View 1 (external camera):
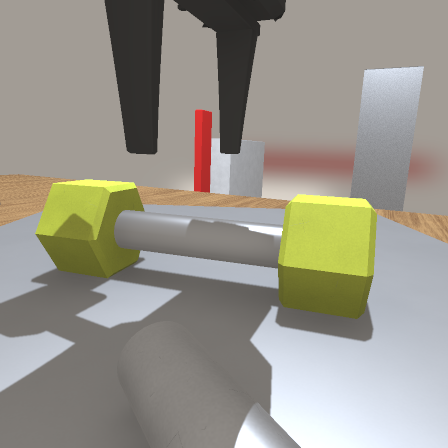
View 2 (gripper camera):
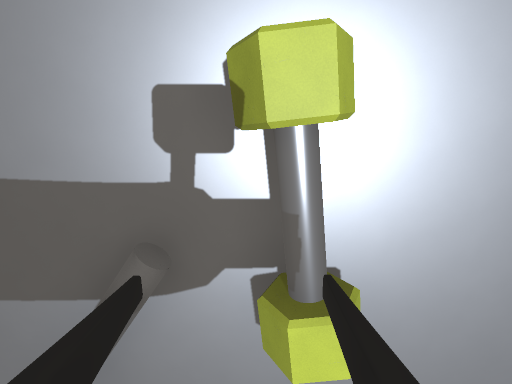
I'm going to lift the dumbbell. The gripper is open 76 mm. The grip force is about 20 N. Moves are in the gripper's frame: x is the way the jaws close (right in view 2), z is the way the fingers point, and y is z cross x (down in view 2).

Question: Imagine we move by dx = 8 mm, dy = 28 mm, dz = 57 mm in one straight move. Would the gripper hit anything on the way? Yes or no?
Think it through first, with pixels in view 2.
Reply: Path of the gripper's tip: [232, 285] to [252, 274]
Height above the table: 76 mm to 19 mm
After 42 mm, a finger hits the dumbbell at [314, 283].
Answer: Yes

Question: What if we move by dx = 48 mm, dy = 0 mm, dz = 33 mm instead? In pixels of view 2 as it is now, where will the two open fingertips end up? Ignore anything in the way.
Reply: [255, 251] and [398, 250]

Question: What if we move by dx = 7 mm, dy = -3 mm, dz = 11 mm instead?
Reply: [164, 266] and [332, 265]

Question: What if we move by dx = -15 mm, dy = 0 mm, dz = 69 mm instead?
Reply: [159, 227] and [275, 226]

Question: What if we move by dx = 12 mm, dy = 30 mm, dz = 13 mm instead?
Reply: [181, 325] and [337, 324]

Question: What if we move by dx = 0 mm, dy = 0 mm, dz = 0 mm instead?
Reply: [141, 286] and [322, 285]

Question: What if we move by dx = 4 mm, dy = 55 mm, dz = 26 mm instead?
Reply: [176, 349] and [314, 348]

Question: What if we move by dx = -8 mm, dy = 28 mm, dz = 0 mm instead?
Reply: [130, 343] and [301, 342]

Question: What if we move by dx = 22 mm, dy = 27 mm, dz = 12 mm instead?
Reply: [202, 322] and [360, 321]
